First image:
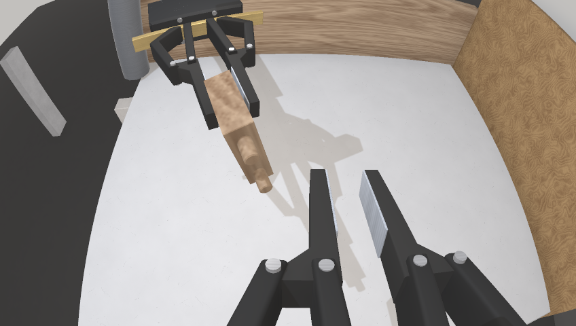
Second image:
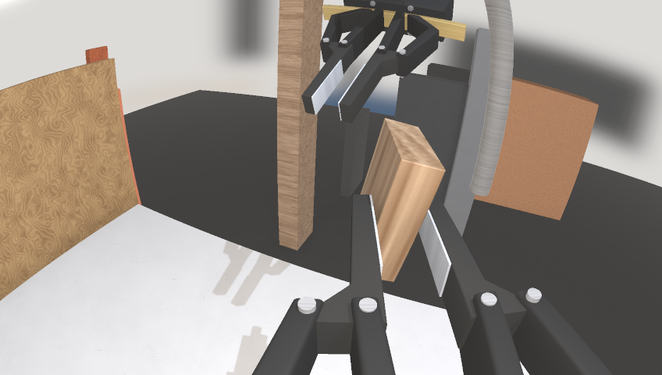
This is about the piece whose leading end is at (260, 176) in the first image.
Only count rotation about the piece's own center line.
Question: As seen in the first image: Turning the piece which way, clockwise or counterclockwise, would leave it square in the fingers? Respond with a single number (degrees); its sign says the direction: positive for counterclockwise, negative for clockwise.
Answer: -13
